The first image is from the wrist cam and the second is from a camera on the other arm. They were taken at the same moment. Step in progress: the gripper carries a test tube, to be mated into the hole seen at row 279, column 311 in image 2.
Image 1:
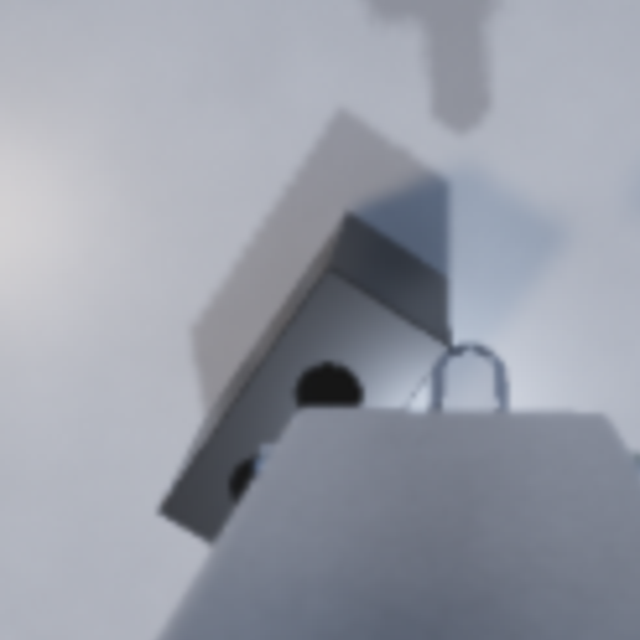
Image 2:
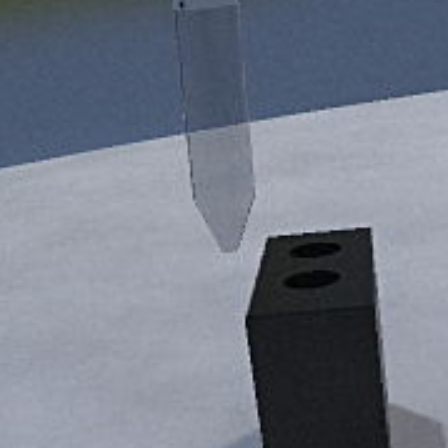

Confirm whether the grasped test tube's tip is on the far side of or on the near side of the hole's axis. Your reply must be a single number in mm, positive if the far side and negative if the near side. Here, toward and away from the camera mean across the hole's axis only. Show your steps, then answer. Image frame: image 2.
Image 2: tip at (229, 250), hole at (311, 279)
Image 1: tip at (469, 358), hole at (329, 394)
Let g be the gap along the axis, d the offset away from image 2's camera, and s the offset to the right in image 2
s ≈ -16.4 mm
In image 2 it looks 7.7 mm out along the axis: 0.95 g + 0.31 d + 0.01 s = 7.7
In image 1 it looks -11.5 mm out along the axis: 0.36 g + 0.9 d - 0.23 s = -11.5
Solving: g = 15.9 mm, d = -23.3 mm
Answer: -23.3

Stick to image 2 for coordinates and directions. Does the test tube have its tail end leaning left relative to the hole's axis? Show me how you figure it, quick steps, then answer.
Tip at (229, 250)
30 mm back along its center line: (215, 103)
If it were straight, that would be at (210, 103)
The difference has a component of 5.1 px right
At about 5.16 px/mm, that's 5.1 / 5.16 = 1.0 mm
Its tail end leans asin(1.0 / 30) = 2° that way, so its tip points left
Answer: no

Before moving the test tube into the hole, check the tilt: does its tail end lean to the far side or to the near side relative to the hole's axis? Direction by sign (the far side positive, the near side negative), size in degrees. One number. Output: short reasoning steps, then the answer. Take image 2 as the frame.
If it were straight, the test tube would be seen about 74° from end-on
It's seen about 74° from end-on
Its tail end leans 74 - 74 = 0°
Answer: 0

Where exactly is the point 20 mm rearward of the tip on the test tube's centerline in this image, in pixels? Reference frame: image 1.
(469, 398)

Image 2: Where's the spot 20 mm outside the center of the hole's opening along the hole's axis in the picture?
(301, 193)

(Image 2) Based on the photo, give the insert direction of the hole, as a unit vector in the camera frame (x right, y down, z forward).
[0.11, 0.93, 0.35]

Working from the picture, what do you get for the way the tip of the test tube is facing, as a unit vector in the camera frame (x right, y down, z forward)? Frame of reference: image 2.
[0.07, 0.94, 0.34]

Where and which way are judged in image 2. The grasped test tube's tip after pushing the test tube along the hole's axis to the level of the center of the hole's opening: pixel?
(240, 324)

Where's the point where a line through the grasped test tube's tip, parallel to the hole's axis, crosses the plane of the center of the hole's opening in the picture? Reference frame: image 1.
(467, 330)
